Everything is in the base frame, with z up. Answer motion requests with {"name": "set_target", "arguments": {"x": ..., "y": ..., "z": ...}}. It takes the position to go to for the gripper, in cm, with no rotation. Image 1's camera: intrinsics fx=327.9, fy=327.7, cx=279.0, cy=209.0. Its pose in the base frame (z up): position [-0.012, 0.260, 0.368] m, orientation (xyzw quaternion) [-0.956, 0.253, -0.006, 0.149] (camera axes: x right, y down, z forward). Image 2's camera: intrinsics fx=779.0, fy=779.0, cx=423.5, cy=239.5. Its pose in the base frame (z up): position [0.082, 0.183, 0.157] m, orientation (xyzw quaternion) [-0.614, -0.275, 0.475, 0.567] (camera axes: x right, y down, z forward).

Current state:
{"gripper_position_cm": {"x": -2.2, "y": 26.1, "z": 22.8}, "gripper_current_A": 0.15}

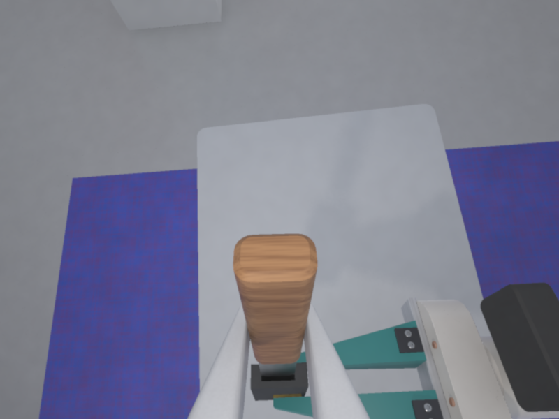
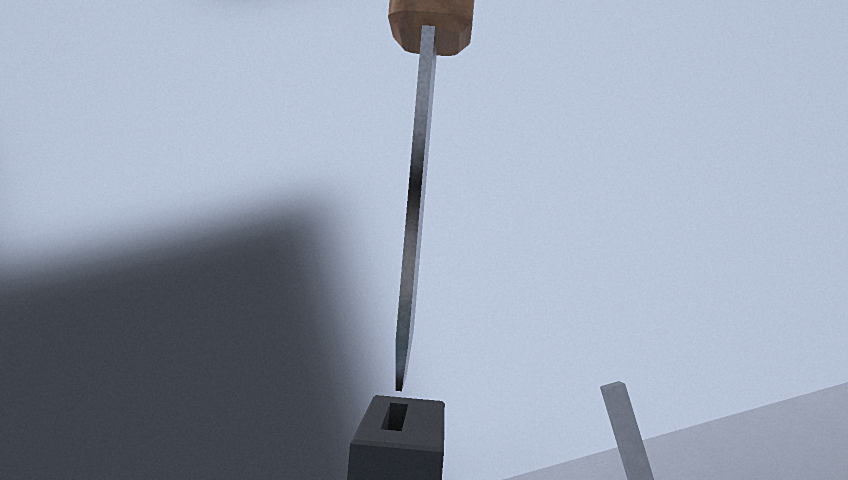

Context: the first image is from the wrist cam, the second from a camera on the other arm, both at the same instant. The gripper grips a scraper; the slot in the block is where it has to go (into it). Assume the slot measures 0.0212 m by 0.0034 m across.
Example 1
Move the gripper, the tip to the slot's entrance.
{"name": "set_target", "arguments": {"x": -2.3, "y": 25.9, "z": 22.3}}
